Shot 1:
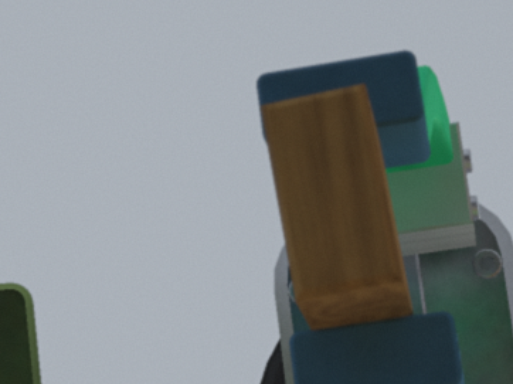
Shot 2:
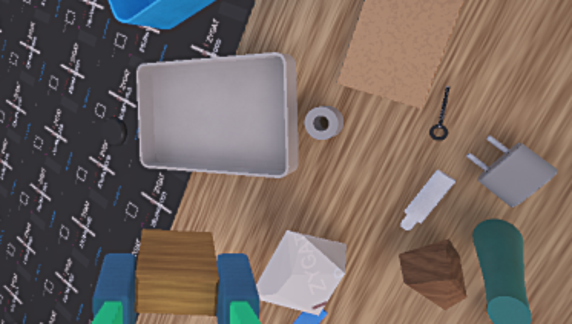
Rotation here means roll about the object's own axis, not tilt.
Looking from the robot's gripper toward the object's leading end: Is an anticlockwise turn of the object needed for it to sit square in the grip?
Yes
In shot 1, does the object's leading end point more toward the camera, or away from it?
Toward
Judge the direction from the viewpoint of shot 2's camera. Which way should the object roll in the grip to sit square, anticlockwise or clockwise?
Anticlockwise
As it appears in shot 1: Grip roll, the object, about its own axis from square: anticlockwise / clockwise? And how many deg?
Anticlockwise, 2.9°
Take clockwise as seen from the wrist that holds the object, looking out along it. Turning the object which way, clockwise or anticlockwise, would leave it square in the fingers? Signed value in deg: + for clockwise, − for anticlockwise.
-2.9
